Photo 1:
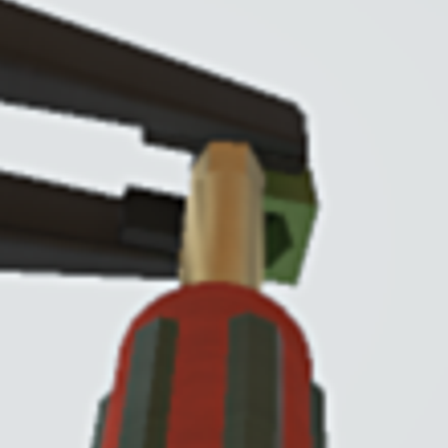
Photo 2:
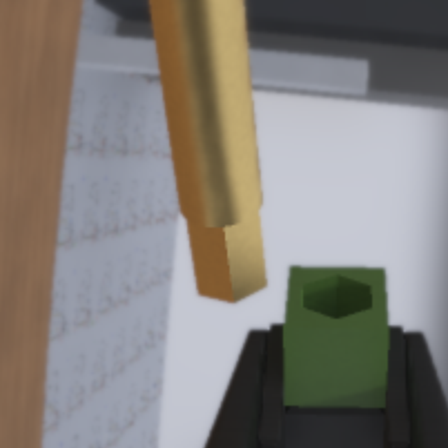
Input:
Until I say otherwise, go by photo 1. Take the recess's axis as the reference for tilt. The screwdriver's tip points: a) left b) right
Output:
b
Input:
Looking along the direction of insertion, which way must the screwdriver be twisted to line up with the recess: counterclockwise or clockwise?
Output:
clockwise
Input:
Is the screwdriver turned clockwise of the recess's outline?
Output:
No.
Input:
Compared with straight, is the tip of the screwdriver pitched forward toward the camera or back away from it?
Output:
The tip is pitched back away from the camera.
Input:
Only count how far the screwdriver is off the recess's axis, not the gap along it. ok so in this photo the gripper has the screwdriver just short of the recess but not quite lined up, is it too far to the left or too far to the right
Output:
too far to the left
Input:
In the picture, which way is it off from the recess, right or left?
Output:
left
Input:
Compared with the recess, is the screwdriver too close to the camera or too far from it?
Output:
Too close
